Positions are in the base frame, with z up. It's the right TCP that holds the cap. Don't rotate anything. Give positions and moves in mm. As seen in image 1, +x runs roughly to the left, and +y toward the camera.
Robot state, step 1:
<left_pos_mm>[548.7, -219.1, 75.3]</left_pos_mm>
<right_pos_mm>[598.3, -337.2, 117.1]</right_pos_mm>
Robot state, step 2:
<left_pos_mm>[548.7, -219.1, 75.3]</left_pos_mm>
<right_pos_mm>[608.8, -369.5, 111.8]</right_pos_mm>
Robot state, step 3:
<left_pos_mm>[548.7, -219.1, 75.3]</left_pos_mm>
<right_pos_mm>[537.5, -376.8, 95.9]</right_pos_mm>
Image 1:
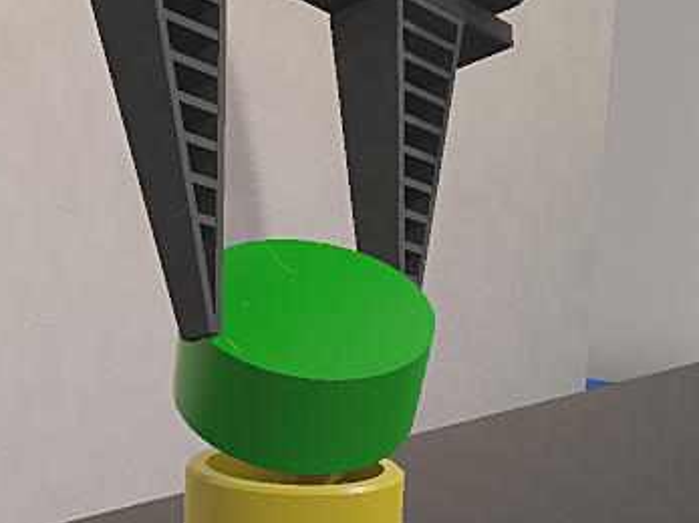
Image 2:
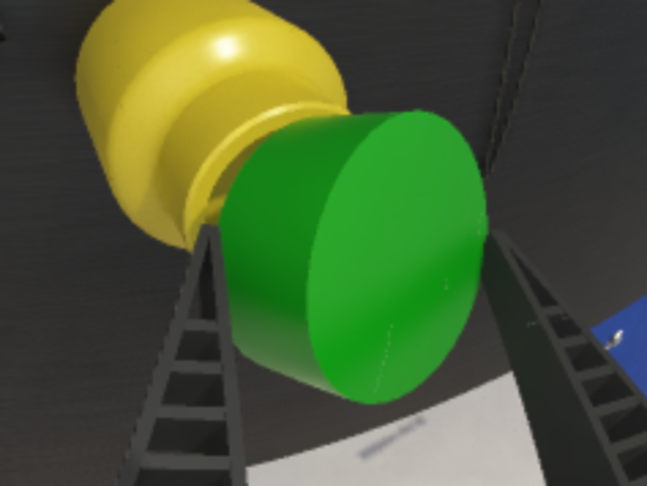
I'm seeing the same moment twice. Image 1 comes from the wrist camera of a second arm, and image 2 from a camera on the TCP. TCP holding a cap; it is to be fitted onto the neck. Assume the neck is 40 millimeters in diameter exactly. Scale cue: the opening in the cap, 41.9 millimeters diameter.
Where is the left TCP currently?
[548.7, -219.1, 75.3]
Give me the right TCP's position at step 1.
[598.3, -337.2, 117.1]
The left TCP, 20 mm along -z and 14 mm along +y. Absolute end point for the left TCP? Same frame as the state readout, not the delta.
[548.7, -205.1, 55.3]
